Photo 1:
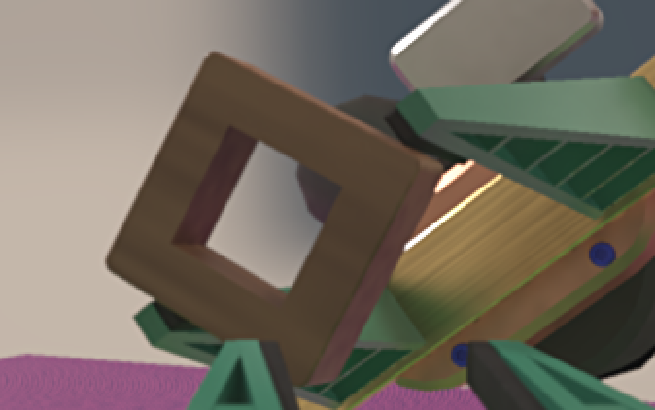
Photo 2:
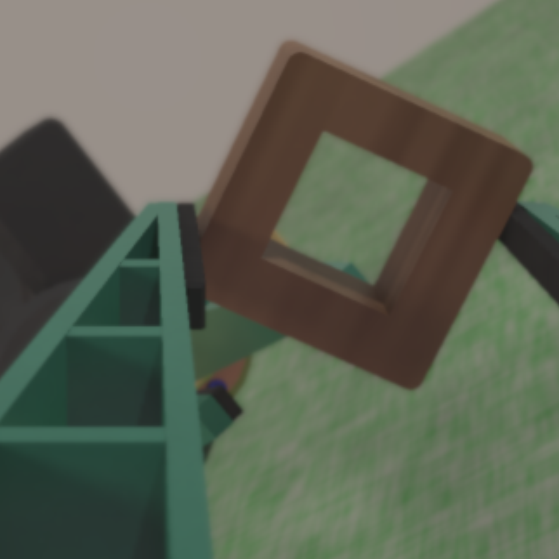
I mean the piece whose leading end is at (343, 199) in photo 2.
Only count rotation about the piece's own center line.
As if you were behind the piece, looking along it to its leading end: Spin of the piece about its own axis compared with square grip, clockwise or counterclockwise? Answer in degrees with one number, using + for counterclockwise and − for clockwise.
-25
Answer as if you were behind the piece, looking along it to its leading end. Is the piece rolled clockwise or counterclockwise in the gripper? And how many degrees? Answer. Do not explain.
Clockwise, 25 deg
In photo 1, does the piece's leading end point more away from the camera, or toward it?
Toward
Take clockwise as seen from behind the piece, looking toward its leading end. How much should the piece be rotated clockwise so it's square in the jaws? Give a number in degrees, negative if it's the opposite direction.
-25
